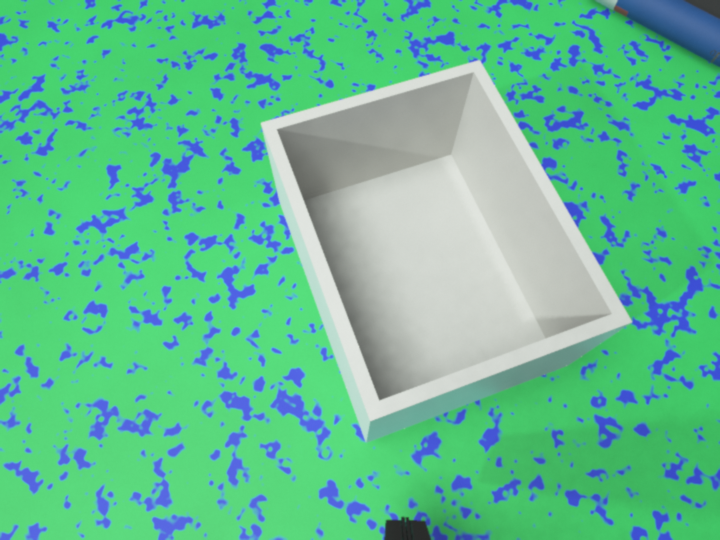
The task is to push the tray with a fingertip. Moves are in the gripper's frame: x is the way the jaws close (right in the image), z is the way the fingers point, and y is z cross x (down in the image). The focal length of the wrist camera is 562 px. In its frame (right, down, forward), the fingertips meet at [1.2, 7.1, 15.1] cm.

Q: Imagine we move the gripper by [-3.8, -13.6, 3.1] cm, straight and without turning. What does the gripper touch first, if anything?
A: The tray

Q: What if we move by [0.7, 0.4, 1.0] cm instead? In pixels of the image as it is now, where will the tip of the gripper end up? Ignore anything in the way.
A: [426, 524]

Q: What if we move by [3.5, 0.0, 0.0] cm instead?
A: [534, 538]
